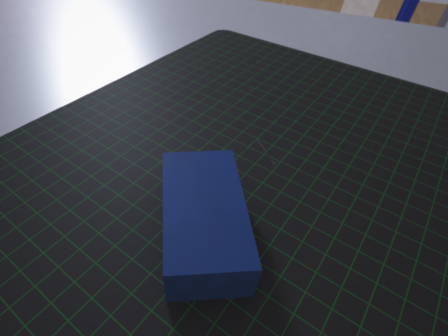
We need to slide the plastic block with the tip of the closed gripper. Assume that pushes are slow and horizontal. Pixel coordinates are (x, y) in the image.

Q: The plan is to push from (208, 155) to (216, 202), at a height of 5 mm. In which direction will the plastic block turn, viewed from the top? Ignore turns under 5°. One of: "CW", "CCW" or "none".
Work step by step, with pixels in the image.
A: In the image, it goes mostly down.
The center of mass is at (203, 217). Projected to the push's height, it's at (202, 226).
The push's line passes right of the center of mass.
Pushing down, right of the center of mass, turns it clockwise.
Answer: CW
